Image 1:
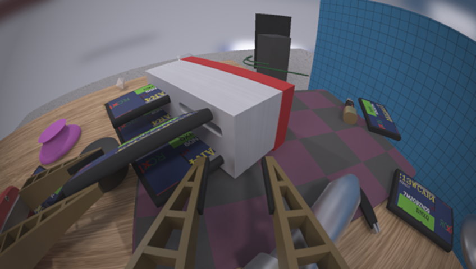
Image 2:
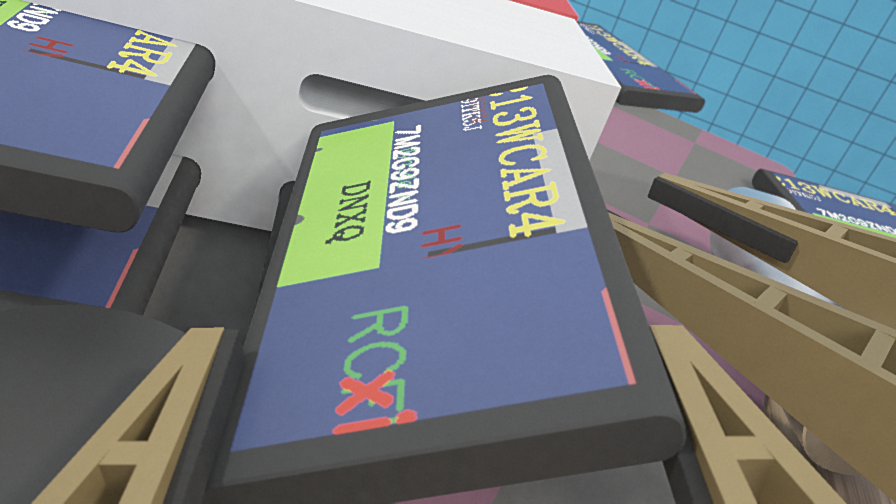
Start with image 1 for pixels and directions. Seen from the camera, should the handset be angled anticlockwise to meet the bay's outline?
No

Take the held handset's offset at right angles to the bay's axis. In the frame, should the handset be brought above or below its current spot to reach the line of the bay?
Below

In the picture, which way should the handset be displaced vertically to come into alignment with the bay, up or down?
Down

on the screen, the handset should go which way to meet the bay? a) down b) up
a

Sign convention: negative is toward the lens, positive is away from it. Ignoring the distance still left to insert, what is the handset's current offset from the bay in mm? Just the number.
-2.4

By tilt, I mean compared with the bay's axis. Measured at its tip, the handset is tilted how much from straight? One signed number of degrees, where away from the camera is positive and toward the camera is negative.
-3°

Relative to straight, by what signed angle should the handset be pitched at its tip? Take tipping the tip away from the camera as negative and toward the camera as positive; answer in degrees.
-3°

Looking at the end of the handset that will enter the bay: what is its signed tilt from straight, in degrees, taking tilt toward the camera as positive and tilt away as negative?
3°

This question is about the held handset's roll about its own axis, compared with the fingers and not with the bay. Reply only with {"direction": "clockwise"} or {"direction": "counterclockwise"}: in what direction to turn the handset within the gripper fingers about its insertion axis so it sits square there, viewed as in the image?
{"direction": "clockwise"}
